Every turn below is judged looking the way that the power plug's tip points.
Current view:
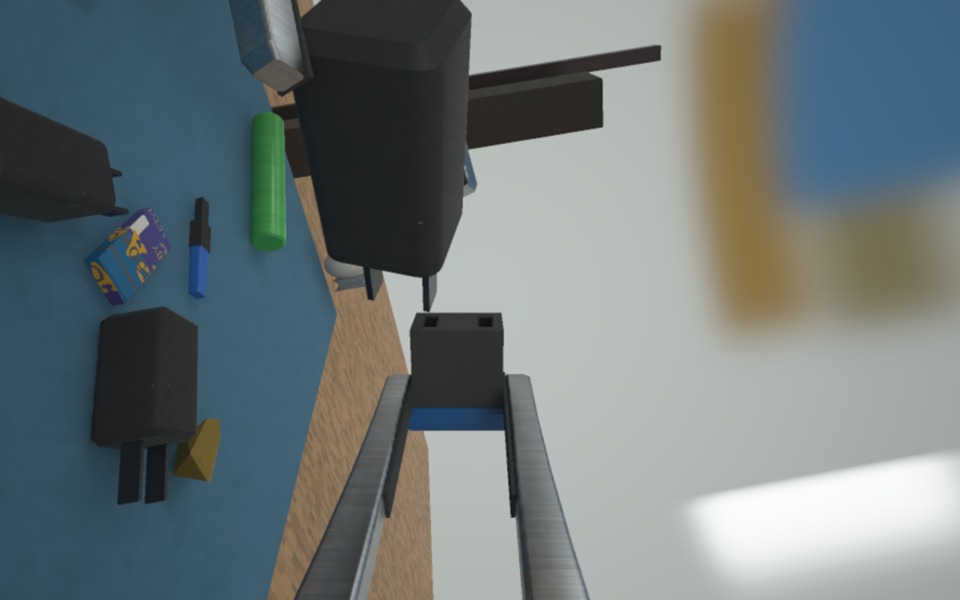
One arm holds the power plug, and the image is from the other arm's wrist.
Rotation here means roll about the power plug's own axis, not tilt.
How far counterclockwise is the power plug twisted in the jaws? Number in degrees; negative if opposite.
30
